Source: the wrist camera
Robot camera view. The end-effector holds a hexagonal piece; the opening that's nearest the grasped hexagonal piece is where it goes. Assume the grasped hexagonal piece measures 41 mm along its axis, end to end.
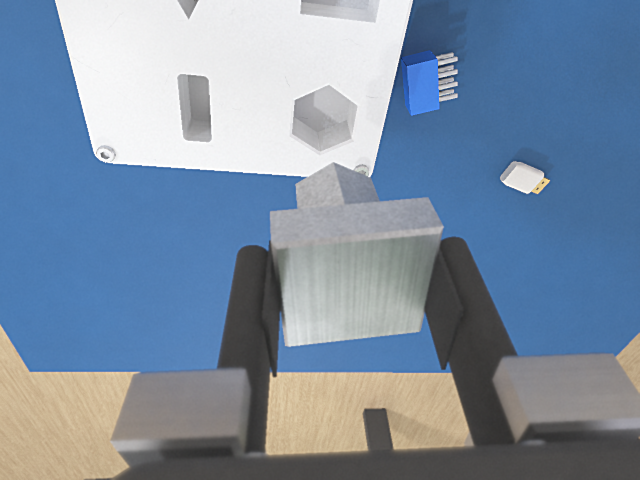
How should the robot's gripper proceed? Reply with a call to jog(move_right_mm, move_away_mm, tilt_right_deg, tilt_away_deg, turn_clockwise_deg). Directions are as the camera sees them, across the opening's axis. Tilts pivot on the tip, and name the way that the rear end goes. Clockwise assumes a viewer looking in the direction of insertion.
jog(1.0, -4.1, -3, -1, 8)
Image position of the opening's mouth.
[324, 121]
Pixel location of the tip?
[333, 197]
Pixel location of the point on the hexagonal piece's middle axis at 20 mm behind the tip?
[343, 239]
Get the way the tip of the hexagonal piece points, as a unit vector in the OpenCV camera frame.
[-0.11, -0.65, 0.75]
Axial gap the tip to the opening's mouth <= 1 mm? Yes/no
no
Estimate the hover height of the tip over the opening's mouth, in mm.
45.7
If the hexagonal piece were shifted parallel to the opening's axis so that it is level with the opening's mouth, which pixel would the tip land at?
[323, 131]
